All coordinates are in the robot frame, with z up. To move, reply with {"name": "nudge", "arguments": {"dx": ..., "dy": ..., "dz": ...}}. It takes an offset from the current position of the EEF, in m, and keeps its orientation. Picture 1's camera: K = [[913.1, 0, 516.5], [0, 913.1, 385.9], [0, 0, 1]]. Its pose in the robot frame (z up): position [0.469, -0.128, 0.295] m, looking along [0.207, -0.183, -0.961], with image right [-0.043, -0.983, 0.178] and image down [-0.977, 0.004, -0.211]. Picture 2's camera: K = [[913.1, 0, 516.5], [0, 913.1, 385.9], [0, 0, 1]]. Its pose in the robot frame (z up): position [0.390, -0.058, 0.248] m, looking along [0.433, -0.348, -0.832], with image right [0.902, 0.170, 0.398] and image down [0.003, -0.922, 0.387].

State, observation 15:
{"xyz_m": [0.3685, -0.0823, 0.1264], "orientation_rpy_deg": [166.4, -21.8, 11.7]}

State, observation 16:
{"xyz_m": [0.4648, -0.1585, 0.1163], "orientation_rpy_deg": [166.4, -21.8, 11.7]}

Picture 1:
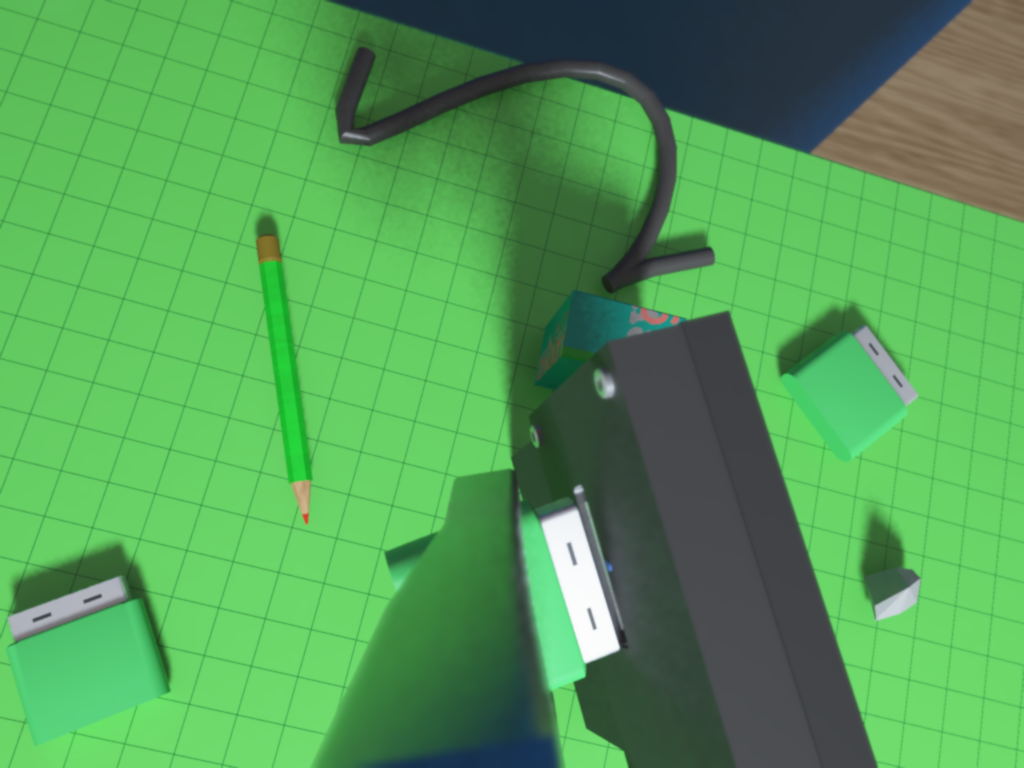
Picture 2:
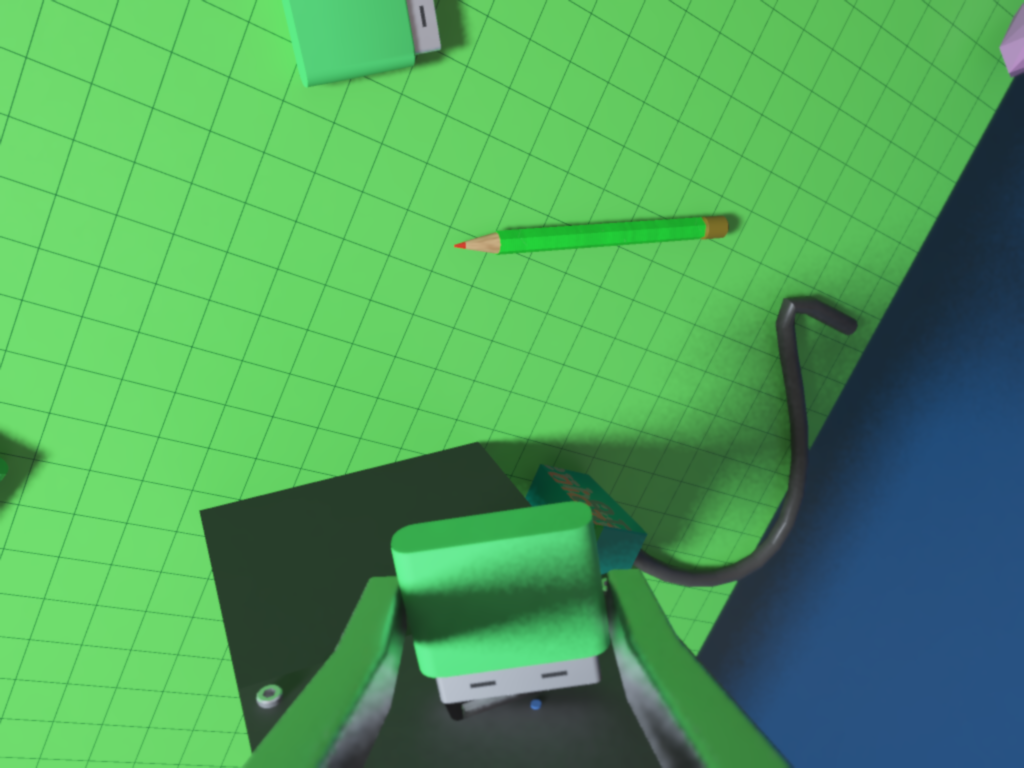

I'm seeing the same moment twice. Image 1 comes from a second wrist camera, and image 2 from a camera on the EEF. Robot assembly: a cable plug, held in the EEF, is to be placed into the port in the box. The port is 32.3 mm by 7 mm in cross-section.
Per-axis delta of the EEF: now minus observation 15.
[0.0963, -0.0762, -0.0101]
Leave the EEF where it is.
{"name": "nudge", "arguments": {"dx": 0.0000, "dy": 0.0000, "dz": 0.0000}}
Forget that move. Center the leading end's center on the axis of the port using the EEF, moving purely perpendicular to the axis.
{"name": "nudge", "arguments": {"dx": 0.0009, "dy": 0.0002, "dz": -0.0014}}
